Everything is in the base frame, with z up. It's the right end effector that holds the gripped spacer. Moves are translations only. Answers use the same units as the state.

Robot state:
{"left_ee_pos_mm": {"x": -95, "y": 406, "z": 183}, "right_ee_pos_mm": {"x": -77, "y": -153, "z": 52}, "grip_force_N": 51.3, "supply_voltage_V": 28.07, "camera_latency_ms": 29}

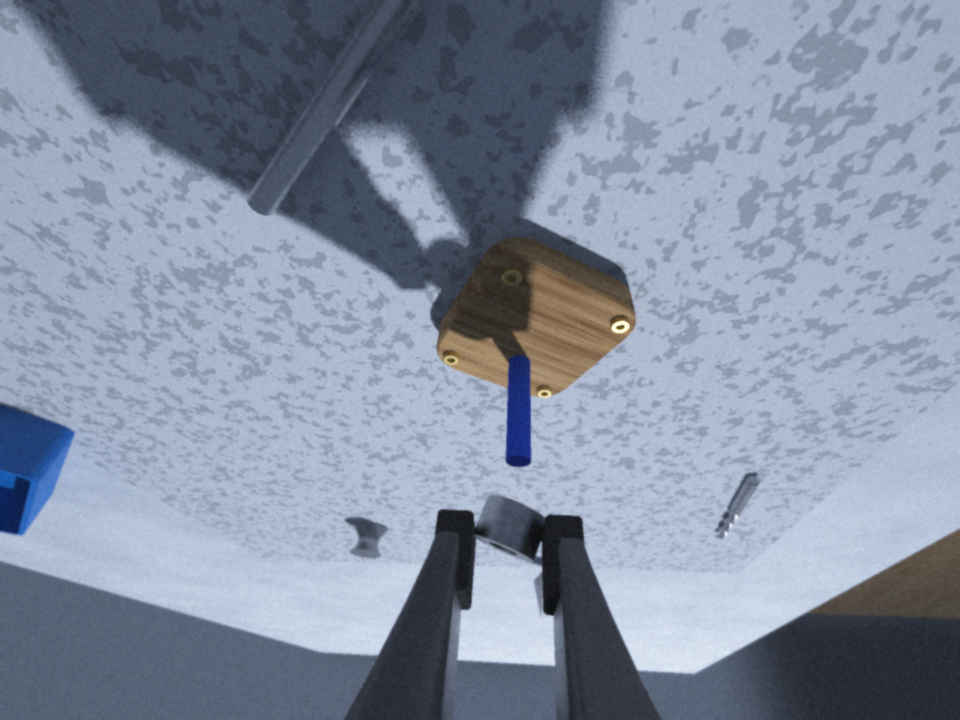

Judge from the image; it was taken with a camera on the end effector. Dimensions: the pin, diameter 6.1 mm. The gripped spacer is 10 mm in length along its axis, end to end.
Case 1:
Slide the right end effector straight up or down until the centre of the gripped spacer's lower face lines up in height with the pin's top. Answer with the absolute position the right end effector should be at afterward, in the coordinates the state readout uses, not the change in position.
{"x": -77, "y": -153, "z": 43}
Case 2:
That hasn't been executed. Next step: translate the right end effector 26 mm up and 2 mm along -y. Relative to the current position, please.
{"x": 0, "y": -2, "z": 26}
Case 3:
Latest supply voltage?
28.07 V
